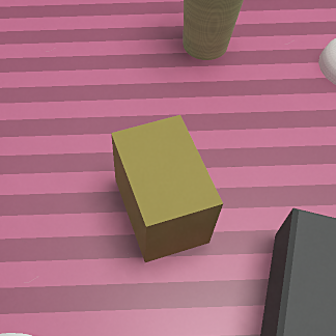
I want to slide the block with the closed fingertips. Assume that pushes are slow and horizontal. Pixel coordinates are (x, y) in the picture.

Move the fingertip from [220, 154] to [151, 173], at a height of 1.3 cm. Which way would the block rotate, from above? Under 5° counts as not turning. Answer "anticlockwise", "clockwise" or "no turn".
anticlockwise
